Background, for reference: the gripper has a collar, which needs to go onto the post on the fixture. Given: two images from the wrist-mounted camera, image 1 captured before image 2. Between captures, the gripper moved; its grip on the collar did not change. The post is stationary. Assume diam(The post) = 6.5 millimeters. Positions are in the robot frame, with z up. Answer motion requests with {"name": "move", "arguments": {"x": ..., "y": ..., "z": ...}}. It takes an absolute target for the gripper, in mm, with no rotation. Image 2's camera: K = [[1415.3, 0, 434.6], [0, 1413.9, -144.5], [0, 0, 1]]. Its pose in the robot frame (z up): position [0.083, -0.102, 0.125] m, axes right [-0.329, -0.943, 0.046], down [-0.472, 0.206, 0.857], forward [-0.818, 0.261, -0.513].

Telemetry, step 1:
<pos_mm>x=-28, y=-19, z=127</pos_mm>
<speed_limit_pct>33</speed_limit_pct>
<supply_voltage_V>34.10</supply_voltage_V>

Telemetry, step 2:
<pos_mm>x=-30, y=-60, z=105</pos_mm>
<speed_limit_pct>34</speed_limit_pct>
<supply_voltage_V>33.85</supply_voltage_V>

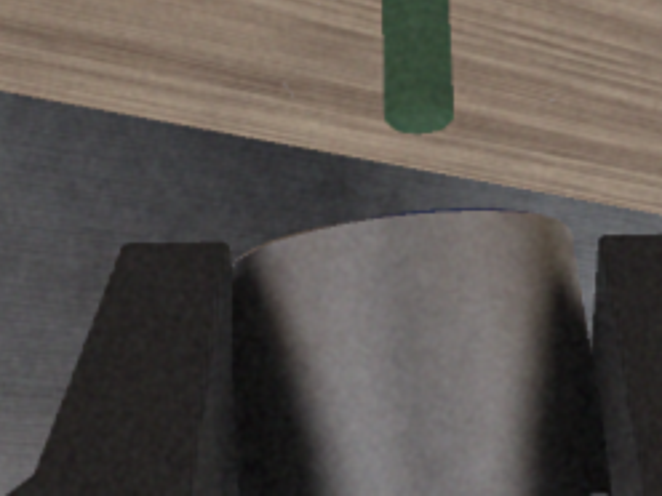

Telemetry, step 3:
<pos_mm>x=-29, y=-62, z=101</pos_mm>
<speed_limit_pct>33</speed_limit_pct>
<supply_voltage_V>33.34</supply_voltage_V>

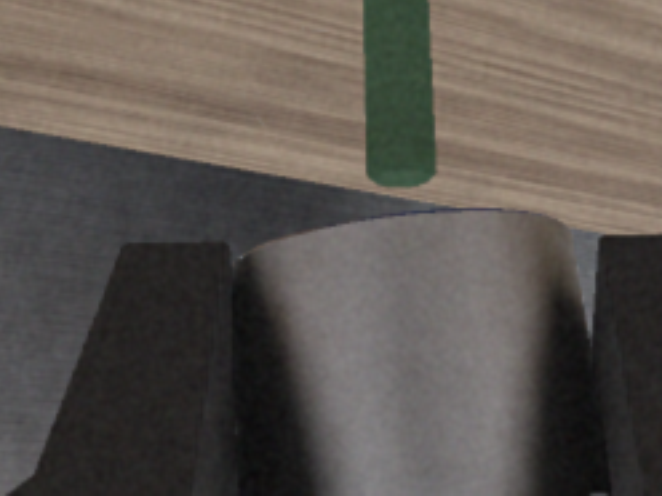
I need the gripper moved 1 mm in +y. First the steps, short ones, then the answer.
Now at x=-29, y=-62, z=101
Move by x=0, y=1, z=0
x: -29 + 0 = -29
y: -62 + 1 = -61
z: 101 + 0 = 101
=> {"name": "move", "arguments": {"x": -29, "y": -61, "z": 101}}
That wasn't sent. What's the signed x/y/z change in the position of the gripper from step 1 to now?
x=-1, y=-43, z=-26
